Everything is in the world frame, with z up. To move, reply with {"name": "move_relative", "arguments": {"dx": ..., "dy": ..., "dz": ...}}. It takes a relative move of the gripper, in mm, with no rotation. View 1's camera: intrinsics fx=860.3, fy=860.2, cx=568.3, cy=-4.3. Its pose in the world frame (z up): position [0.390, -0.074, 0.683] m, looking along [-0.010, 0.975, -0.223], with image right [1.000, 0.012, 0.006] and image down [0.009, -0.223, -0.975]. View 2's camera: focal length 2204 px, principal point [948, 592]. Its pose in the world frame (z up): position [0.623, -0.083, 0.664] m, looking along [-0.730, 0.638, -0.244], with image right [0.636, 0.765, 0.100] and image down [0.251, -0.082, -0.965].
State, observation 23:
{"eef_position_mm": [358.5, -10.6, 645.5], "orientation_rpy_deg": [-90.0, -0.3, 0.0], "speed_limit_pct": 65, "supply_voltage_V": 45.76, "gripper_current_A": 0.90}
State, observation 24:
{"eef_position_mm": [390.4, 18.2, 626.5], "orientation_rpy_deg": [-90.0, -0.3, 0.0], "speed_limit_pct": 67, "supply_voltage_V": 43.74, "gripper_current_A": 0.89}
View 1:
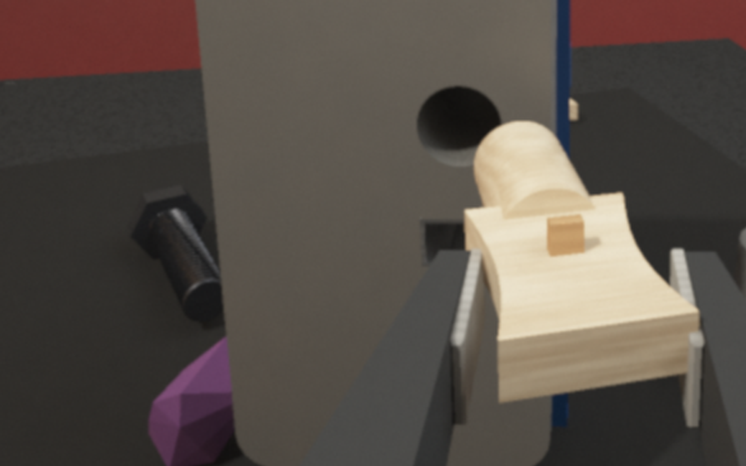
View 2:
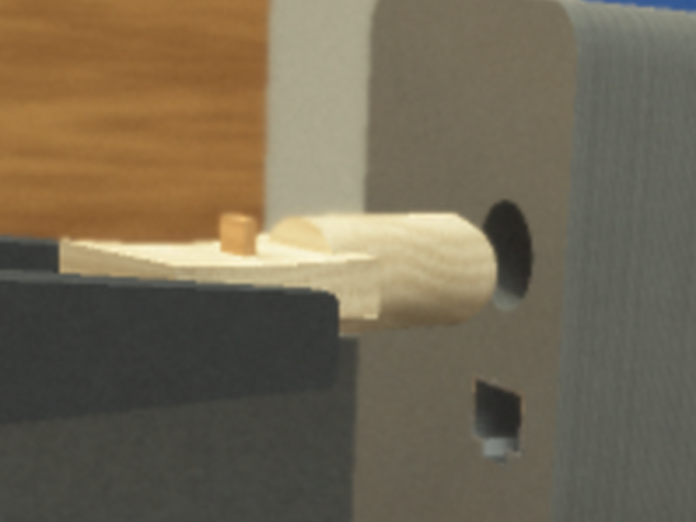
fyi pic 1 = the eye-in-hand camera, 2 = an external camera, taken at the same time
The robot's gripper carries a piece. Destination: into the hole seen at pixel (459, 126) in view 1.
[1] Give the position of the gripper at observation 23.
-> [358.5, -10.6, 645.5]

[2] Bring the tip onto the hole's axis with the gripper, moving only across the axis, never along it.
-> {"name": "move_relative", "arguments": {"dx": -9.9, "dy": 0.0, "dz": 0.4}}
